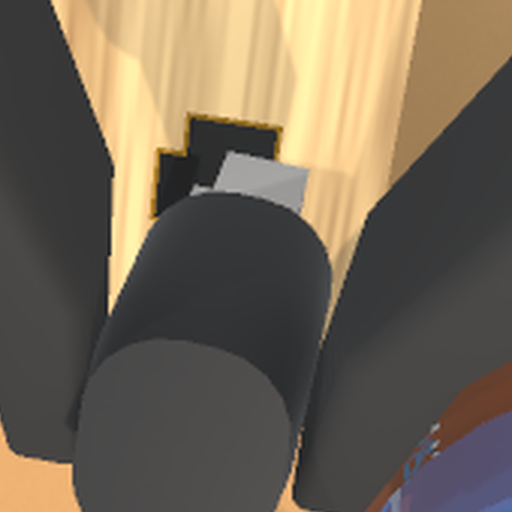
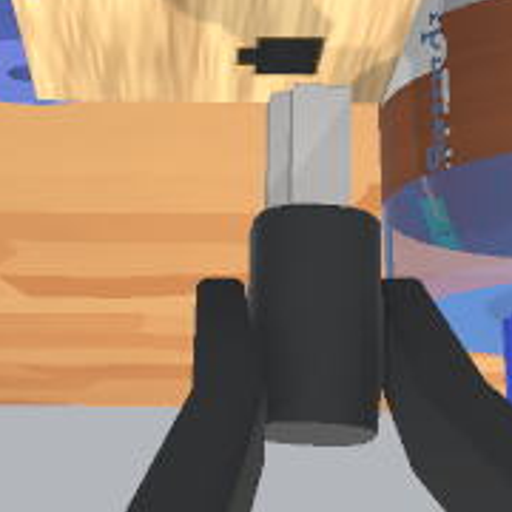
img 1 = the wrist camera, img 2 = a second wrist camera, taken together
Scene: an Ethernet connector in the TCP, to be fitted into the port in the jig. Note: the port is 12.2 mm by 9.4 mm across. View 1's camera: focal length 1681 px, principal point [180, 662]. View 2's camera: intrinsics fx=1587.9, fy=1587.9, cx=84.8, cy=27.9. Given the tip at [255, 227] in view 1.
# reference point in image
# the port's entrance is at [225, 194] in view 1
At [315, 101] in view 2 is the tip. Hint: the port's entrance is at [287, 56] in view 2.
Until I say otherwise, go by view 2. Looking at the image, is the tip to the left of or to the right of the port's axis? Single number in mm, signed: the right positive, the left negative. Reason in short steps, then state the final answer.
Tip at [315, 101], port at [287, 56]
Gap along the axis ≈ 5.6 mm
Pushed straight in, it lands at [314, 56]
Its miss has a component of 26.5 px to the right
Scale that way ≈ 8.46 px/mm
Offset = 26.5 / 8.46 = 3.1 mm
So: +3.1
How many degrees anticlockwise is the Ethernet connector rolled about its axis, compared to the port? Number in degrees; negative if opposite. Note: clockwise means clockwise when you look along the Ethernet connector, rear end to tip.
-3
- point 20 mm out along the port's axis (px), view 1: [195, 298]
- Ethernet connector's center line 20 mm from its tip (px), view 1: [220, 332]
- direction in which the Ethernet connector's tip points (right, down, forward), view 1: [0.16, -0.58, 0.80]
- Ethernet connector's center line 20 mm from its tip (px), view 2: [314, 266]
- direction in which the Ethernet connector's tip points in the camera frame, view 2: [0.06, -0.92, 0.38]
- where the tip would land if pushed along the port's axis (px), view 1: [262, 201]
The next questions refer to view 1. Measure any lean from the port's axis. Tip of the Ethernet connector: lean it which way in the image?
Left
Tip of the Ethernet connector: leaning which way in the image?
Right
